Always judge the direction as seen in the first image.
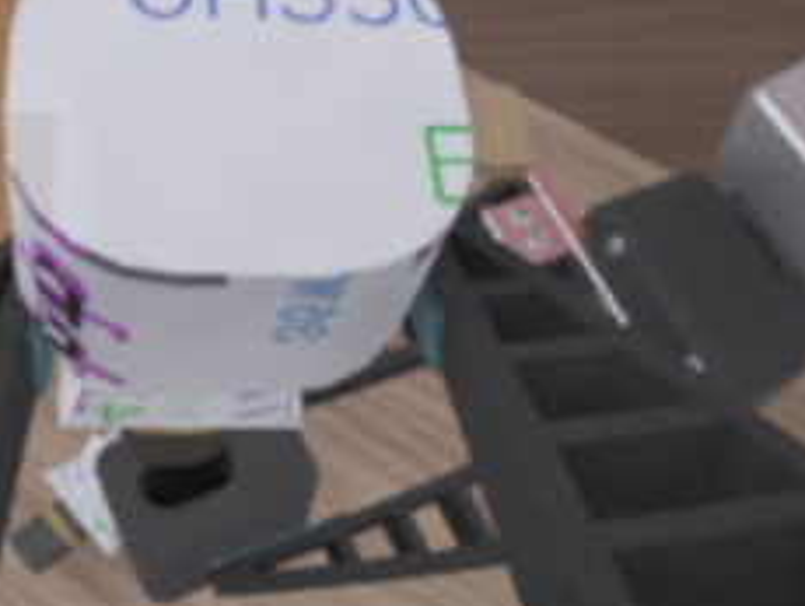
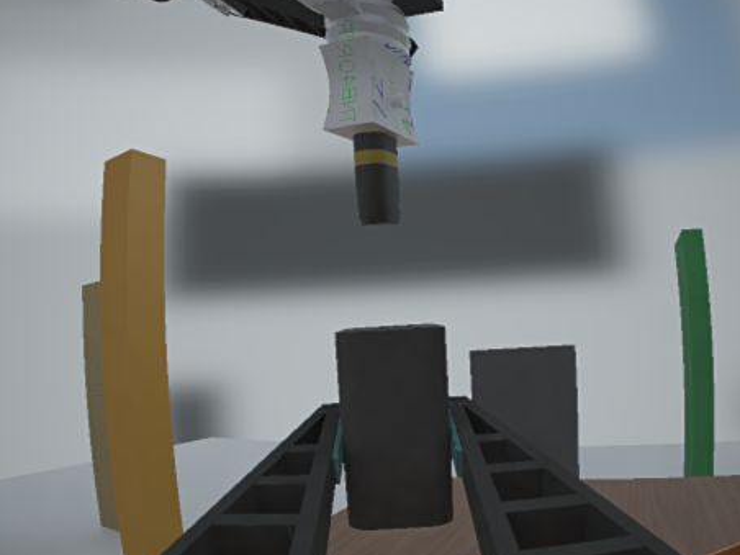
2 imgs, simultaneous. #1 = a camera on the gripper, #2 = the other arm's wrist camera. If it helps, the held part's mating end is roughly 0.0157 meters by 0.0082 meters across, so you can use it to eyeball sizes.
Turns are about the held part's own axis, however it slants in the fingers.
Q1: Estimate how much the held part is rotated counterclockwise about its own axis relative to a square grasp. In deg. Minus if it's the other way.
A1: 0
